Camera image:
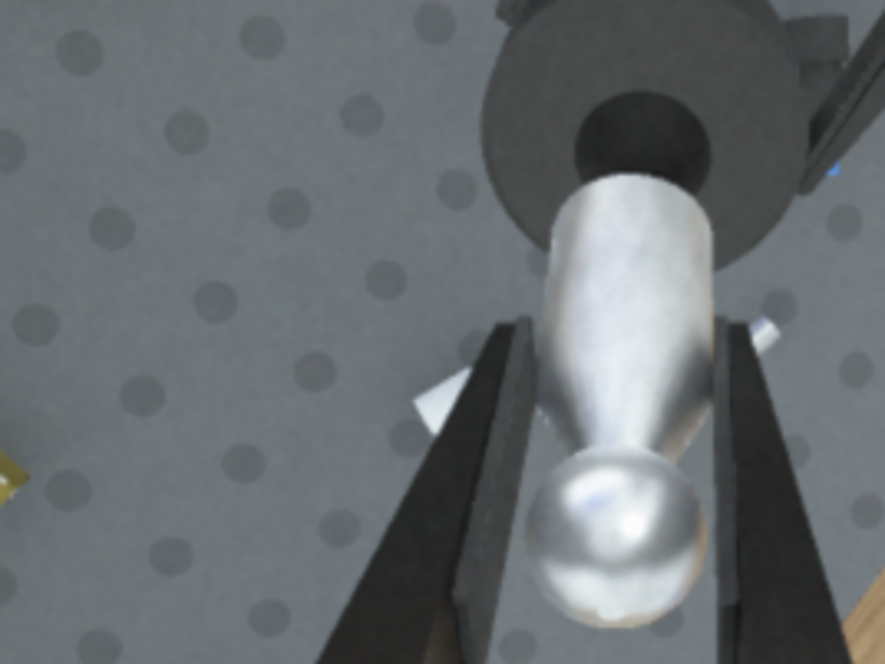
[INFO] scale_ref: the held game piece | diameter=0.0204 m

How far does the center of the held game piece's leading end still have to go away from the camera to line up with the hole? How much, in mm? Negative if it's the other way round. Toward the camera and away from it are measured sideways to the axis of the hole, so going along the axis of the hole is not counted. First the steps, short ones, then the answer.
Leading end at (632, 237), hole at (642, 156)
Gap along the axis ≈ 29.5 mm
Pushed straight in, it lands at (641, 144)
Its miss has a component of 11.8 px closer to the camera
Scale that way ≈ 6.15 px/mm
Offset = 11.8 / 6.15 = 1.9 mm
=> +1.9
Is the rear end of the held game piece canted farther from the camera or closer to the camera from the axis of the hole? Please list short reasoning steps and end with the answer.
If it were straight, the held game piece would be seen about 28° from end-on
It's seen about 38° from end-on
Its rear end leans 38 - 28 = 10° farther from the camera, so its leading end points closer to the camera
=> farther
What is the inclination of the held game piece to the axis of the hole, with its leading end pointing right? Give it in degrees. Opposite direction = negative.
-1
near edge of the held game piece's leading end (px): (638, 176)
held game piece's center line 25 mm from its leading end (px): (624, 374)
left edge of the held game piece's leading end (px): (557, 231)
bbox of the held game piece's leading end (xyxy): [557, 176, 707, 293]
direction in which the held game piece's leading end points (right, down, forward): [0.02, -0.69, 0.72]
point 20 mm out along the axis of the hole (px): (637, 217)
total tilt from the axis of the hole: 10 degrees
